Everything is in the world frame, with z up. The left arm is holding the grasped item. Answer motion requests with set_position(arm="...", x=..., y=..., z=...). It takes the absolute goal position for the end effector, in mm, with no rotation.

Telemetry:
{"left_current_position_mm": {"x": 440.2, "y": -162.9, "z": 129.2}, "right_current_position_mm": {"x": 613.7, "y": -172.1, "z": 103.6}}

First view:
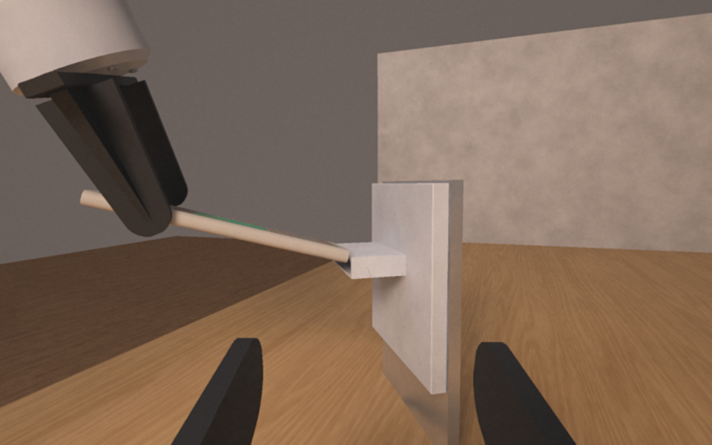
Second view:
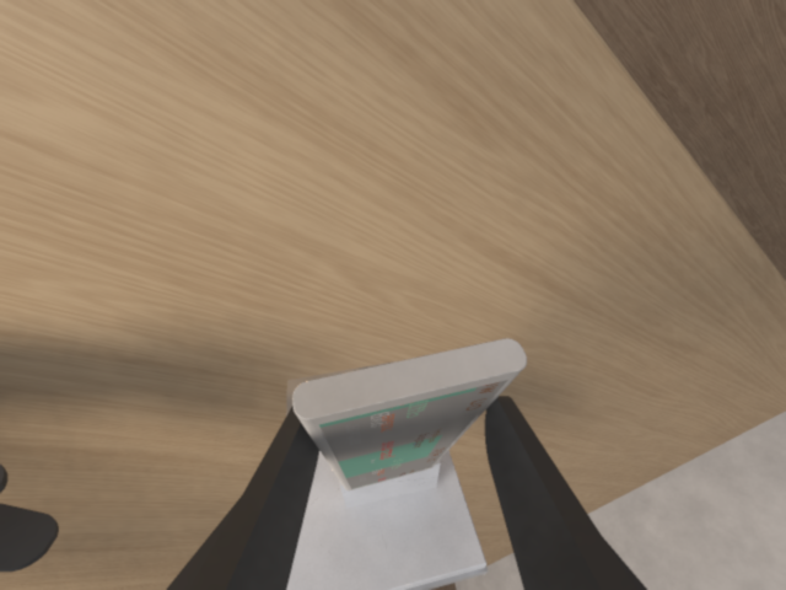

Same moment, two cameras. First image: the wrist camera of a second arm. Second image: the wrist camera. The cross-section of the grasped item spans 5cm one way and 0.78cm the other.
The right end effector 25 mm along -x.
set_position(arm="right", x=588.7, y=-172.1, z=103.6)
